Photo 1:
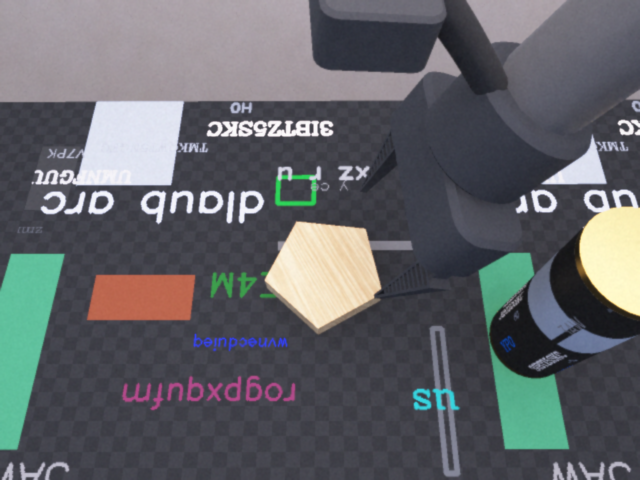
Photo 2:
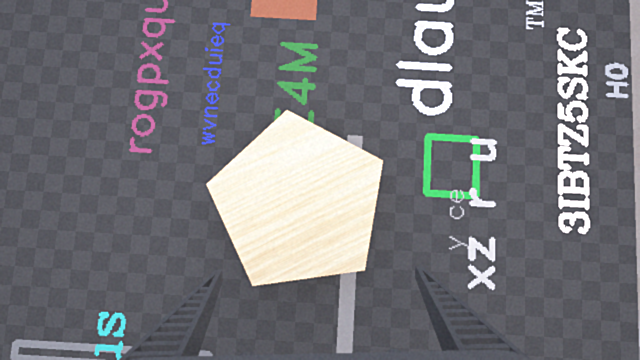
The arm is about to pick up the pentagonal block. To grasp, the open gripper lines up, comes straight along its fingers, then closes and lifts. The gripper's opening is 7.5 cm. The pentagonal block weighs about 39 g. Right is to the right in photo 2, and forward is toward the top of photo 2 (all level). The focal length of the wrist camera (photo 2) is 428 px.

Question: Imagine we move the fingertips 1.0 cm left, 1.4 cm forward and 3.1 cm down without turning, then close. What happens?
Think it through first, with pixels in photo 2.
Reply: Open fingertips: (216, 237) and (377, 234)
Their height above the table: 0.6 cm
Way in: clear.
The fingers overlap it by 1.1 cm from their tips.
Width at the pads: 6.3 cm
Once gripped, the pads press on it about 20° from head-on.
Weight: about 39 g
Center of mass: (299, 202)
The pads can hold that.
Answer: It's held firmly, and lifts cleanly.
